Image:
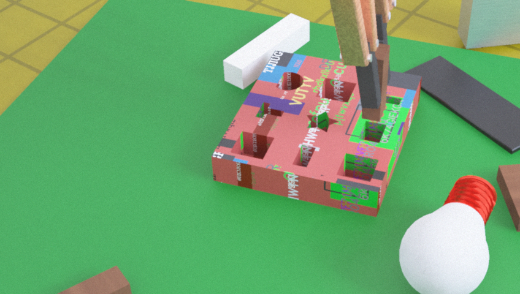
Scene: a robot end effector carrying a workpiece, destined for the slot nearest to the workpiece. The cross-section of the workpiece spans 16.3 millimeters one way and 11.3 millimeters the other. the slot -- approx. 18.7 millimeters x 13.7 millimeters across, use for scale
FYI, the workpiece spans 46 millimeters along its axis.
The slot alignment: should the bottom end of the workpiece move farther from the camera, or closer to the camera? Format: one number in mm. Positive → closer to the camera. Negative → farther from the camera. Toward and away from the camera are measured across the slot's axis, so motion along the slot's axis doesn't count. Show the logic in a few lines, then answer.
Leading end at (373, 112), slot at (372, 131)
Gap along the axis ≈ 16.2 mm
Pushed straight in, it lands at (372, 132)
Its miss has a component of 0.8 px closer to the camera
Scale that way ≈ 1.01 px/mm
Offset = 0.8 / 1.01 = 0.8 mm
Answer: -0.8

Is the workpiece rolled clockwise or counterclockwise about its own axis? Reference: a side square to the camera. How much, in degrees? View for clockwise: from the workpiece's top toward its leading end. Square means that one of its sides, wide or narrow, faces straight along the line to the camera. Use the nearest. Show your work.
Across its leading end, its midline runs from (364, 110) to (382, 114)
Square to the camera, that would run from (364, 111) to (382, 112)
So it's rolled about 12° clockwise
Answer: clockwise, 12°

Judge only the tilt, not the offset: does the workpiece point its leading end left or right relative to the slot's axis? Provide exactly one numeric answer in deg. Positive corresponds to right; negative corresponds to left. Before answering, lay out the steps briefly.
Leading end at (373, 112)
30 mm back along its center line: (376, 73)
If it were straight, that would be at (376, 73)
The difference has a component of 0.0 px left
At about 1.69 px/mm, that's 0.0 / 1.69 = 0.0 mm
Its top leans asin(0.0 / 30) = 0° that way
Answer: 0

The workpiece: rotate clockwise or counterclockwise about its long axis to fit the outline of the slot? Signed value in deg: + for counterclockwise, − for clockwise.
-1
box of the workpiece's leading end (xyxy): [361, 103, 385, 122]
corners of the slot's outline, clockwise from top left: (365, 120), (386, 124), (379, 143), (358, 138)
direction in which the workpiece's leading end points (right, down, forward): [0.03, 0.76, 0.65]
